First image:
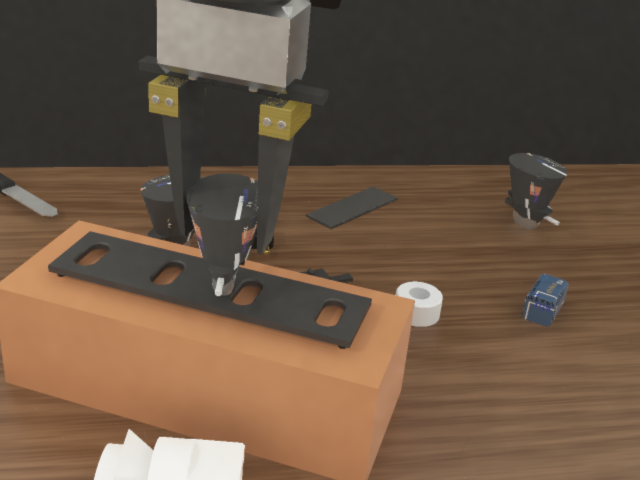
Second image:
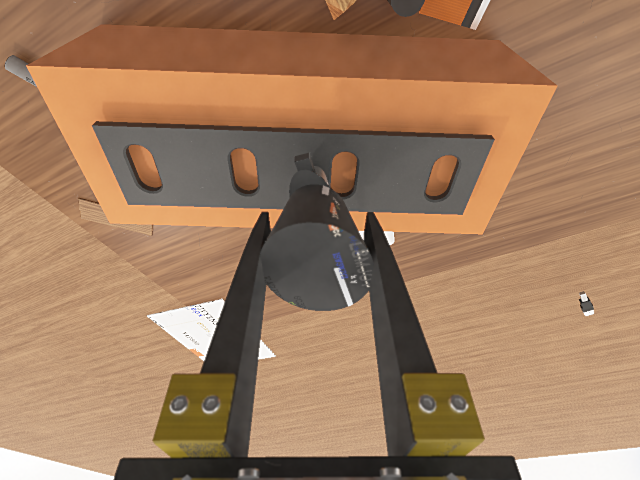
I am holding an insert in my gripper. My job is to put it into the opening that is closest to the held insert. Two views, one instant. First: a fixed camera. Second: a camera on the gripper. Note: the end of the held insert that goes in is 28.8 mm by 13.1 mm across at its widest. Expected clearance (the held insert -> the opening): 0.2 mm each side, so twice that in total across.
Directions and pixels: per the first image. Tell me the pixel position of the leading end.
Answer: (224, 285)
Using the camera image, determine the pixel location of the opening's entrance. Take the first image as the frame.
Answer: (247, 291)
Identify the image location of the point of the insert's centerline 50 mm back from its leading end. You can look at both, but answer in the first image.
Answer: (226, 213)
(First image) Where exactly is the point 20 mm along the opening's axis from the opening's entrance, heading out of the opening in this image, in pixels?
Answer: (248, 263)
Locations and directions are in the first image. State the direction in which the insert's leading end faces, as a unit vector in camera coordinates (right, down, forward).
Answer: [-0.09, 0.86, 0.50]
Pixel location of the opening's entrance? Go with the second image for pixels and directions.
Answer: (343, 176)
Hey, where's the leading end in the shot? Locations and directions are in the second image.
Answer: (317, 183)
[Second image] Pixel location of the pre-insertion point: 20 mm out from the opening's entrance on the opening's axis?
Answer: (345, 199)
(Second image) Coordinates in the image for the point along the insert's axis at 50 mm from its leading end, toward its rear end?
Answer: (317, 251)
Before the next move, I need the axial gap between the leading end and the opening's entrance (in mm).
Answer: 2.7 mm
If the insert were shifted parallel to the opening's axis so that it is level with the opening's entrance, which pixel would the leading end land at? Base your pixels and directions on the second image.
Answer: (317, 180)
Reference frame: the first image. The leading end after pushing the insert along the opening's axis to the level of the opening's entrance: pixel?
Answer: (224, 288)
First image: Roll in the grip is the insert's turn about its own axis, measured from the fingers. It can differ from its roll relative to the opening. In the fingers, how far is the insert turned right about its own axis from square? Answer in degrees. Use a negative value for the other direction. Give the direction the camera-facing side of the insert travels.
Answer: +16
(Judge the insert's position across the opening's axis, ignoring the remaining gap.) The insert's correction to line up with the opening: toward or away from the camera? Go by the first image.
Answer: Toward
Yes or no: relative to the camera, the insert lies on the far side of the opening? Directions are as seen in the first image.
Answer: Yes
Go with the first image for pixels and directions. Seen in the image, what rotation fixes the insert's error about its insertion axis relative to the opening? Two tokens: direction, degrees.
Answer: clockwise 17
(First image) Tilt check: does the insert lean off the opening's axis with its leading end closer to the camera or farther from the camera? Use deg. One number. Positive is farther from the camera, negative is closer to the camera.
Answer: +1
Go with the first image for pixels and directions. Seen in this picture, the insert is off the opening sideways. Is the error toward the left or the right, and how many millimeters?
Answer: Toward the left, 14.3 mm
